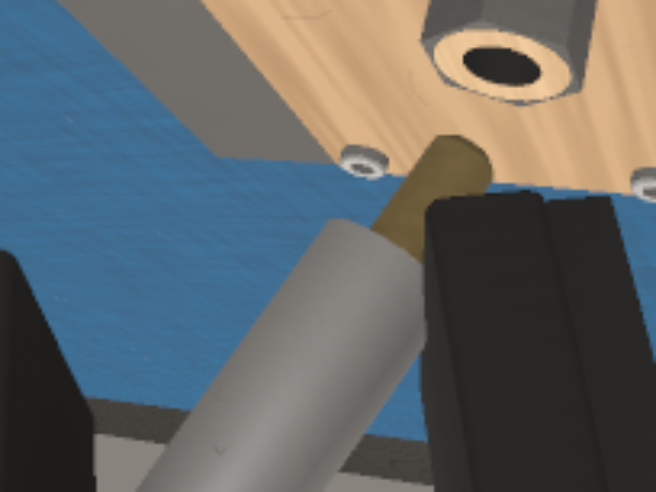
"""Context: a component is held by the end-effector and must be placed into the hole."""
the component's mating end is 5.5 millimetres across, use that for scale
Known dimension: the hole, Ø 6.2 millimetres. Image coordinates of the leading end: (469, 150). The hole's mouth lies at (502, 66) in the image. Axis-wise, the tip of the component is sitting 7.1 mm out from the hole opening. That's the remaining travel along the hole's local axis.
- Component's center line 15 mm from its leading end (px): (358, 308)
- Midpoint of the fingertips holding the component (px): (238, 321)
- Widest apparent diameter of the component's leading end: 50 px
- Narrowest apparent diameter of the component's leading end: 18 px
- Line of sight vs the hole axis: 62°
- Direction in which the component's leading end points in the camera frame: [0.57, -0.81, 0.12]
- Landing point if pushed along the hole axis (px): (486, 71)
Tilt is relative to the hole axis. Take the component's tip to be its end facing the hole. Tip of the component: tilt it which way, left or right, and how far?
21° to the left
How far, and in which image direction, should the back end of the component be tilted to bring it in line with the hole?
21° to the right
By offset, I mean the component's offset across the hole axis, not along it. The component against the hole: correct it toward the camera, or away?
toward the camera
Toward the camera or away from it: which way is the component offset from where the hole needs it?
Away
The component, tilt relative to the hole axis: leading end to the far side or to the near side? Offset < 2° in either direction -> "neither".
neither
